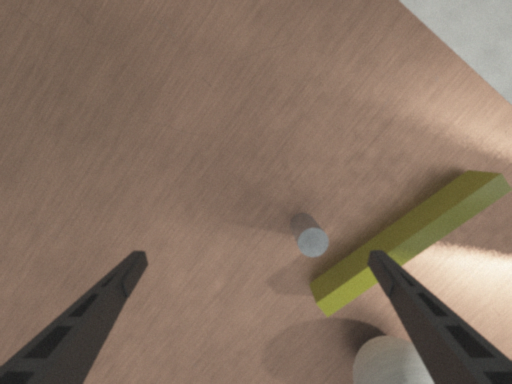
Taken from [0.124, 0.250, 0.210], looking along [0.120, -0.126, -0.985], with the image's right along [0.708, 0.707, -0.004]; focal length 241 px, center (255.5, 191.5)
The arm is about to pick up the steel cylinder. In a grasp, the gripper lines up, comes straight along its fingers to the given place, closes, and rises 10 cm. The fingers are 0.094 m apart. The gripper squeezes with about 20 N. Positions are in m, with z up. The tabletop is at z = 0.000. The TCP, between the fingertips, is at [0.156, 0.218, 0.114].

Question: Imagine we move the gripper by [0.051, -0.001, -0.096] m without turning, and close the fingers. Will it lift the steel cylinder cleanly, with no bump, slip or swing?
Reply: No.

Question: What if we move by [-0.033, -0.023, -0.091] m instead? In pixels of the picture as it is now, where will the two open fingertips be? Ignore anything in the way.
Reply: [149, 198] and [267, 198]

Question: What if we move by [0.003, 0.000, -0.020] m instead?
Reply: [169, 244] and [354, 243]
